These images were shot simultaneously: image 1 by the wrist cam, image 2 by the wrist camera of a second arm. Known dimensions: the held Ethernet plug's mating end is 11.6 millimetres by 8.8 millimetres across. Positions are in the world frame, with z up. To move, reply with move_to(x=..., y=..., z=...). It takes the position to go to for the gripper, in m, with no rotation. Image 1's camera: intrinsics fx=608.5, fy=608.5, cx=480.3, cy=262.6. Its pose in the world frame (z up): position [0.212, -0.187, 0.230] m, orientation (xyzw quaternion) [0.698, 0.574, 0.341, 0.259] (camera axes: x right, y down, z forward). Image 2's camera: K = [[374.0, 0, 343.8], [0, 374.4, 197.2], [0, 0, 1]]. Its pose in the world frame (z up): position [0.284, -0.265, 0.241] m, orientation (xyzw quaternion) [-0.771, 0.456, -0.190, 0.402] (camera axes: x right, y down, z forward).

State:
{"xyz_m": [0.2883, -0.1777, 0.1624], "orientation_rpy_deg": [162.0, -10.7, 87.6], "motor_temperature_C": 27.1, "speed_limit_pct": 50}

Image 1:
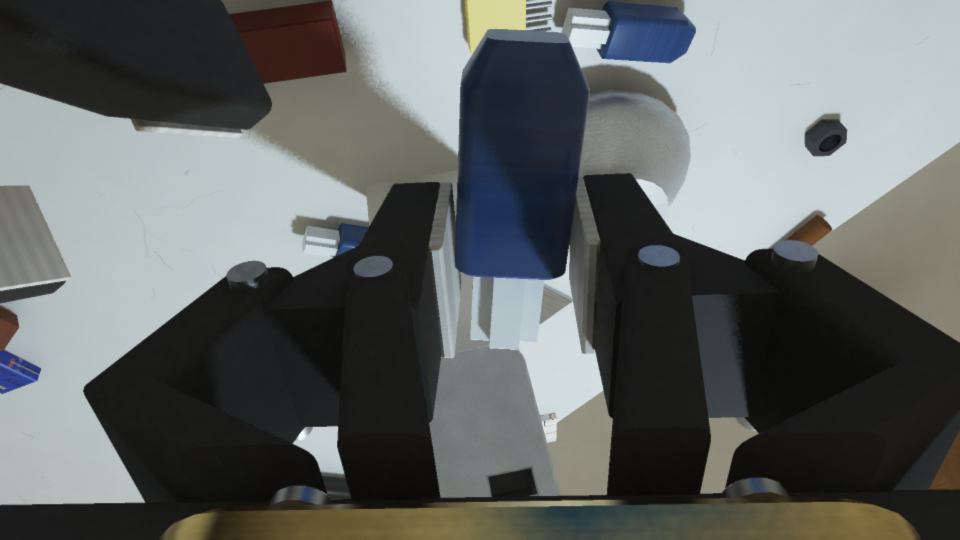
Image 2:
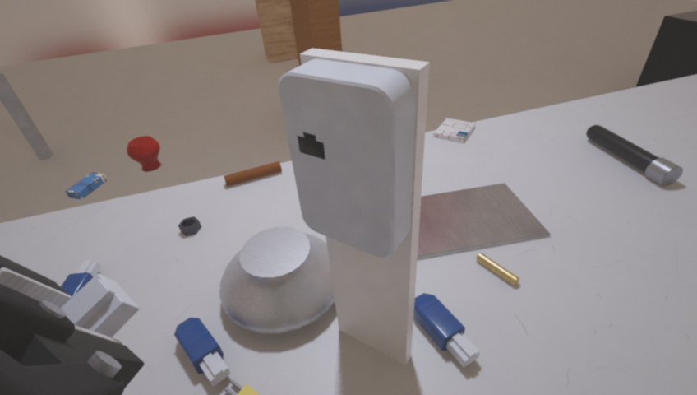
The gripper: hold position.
move_to(x=0.2883, y=-0.1777, z=0.1624)
